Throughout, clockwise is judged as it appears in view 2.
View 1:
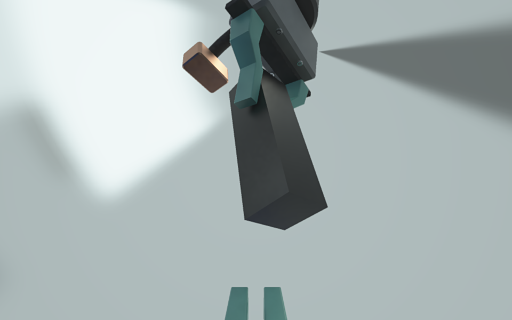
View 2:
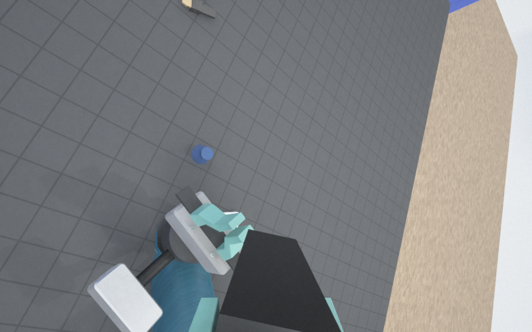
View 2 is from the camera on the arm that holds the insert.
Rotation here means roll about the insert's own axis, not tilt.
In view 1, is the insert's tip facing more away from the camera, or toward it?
toward

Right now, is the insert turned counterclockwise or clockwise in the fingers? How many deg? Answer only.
clockwise, 12 degrees
